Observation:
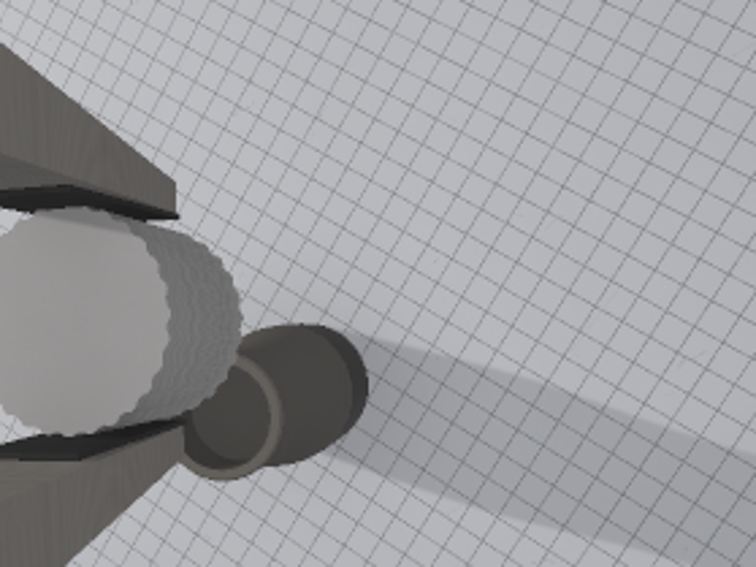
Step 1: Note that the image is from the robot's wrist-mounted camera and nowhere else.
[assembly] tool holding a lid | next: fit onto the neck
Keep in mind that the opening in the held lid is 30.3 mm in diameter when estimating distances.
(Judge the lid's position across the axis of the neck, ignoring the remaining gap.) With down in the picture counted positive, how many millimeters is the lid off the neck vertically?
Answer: -21 mm
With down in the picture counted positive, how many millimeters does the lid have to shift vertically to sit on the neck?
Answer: 21 mm
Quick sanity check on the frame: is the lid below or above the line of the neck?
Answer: Above
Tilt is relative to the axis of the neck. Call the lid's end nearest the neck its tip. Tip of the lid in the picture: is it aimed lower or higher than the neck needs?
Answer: lower
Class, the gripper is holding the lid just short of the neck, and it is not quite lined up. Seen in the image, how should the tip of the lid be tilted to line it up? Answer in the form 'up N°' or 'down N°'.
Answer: up 2°
